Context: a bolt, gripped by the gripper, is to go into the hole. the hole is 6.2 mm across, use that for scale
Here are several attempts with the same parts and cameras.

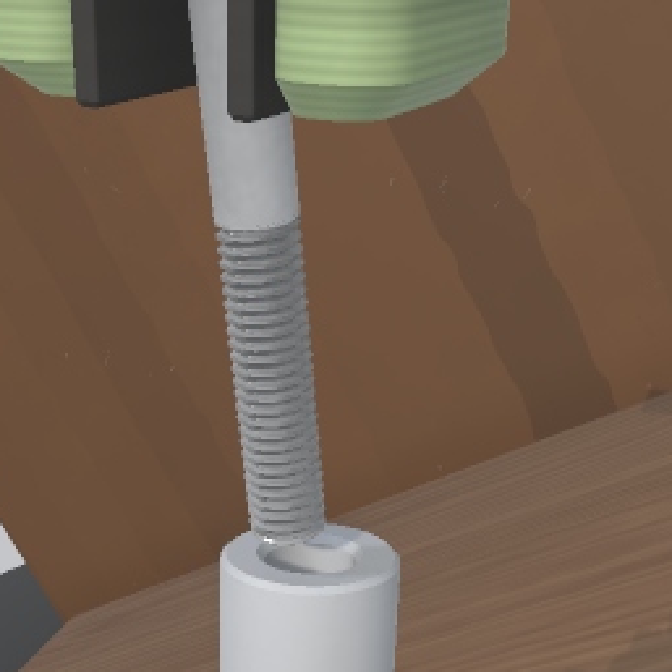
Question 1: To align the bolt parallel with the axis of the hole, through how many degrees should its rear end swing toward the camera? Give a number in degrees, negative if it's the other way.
-8
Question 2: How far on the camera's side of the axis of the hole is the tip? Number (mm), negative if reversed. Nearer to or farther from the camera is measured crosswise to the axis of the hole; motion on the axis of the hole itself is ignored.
2.6
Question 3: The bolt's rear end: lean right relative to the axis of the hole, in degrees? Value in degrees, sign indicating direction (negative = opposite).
-6
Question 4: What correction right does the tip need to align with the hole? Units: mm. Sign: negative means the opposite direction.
1.5

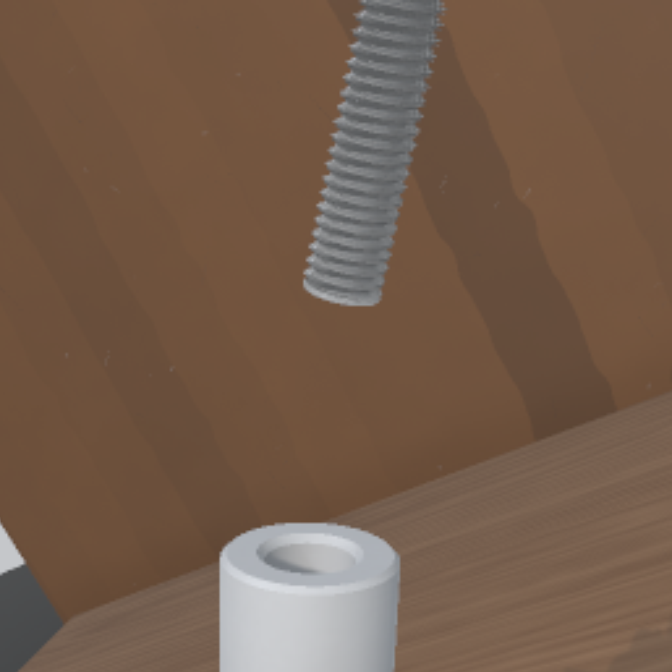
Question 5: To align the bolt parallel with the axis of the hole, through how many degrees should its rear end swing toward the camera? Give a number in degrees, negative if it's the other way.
-5
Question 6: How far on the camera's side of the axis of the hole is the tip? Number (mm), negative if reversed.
1.0
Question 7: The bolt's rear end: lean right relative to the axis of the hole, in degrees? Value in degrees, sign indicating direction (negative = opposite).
10
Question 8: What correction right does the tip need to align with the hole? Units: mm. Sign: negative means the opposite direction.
-1.4

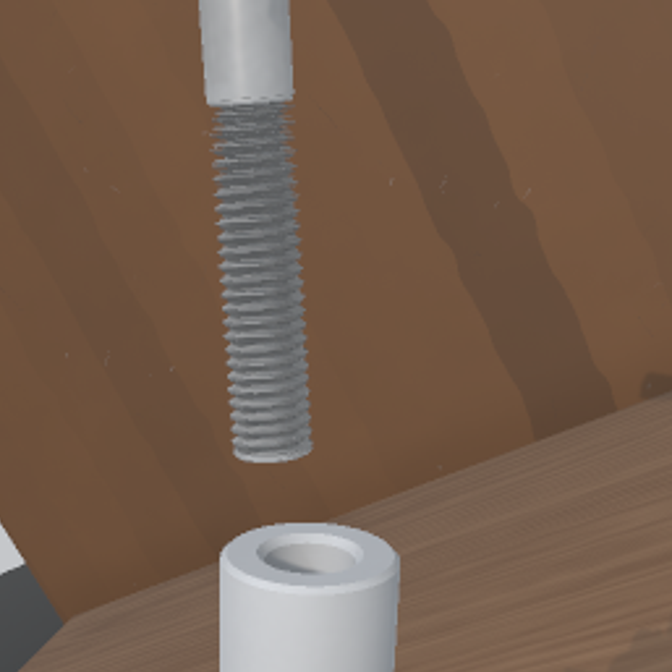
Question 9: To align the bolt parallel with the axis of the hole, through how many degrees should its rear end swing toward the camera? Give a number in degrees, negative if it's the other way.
3
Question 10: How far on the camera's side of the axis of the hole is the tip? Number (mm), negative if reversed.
5.0
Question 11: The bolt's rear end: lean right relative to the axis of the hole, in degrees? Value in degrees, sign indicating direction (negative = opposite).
-4
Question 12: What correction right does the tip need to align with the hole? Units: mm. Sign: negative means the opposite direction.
2.5

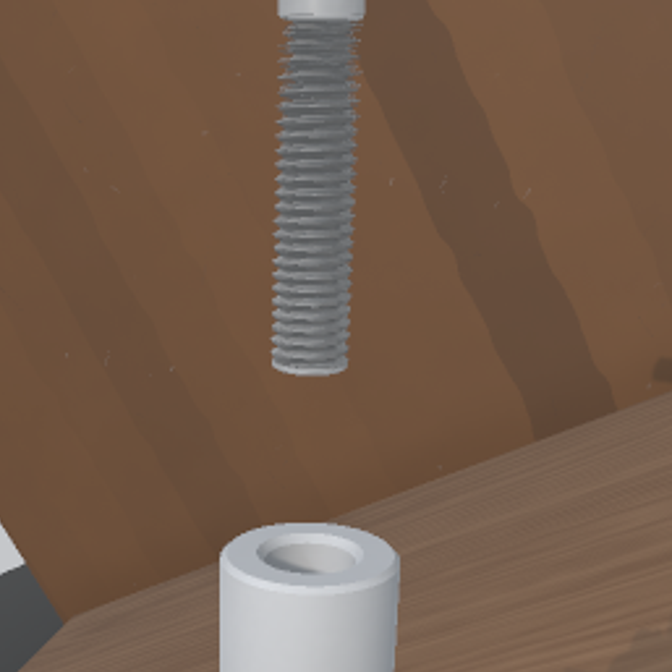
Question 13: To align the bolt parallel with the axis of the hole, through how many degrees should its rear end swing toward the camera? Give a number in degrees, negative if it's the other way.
0
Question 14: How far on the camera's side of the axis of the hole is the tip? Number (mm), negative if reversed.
0.1
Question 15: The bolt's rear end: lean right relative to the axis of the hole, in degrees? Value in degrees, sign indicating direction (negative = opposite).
0
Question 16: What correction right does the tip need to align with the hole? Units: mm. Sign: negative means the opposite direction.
0.4

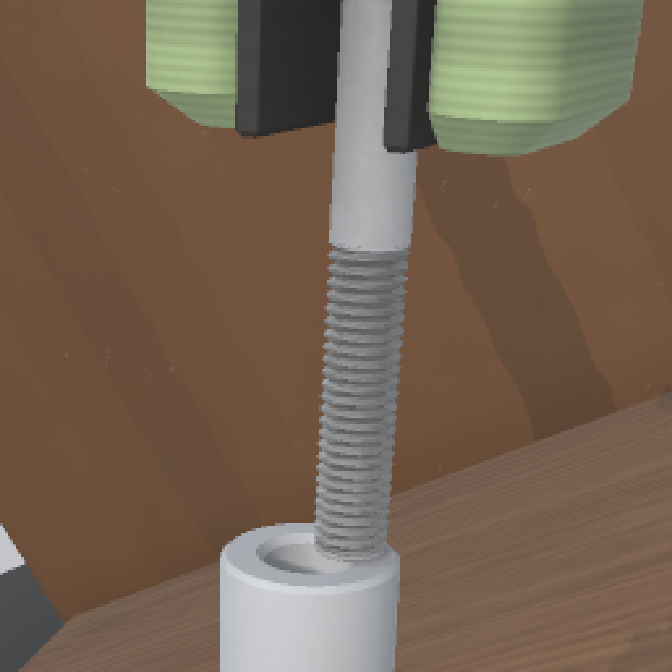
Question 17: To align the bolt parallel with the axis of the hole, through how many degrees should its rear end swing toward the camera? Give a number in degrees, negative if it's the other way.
-2
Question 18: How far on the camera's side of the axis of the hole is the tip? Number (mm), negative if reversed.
0.0
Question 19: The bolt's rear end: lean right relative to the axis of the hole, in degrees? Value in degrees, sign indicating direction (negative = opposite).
1
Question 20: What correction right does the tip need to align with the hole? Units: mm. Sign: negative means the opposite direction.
-2.6
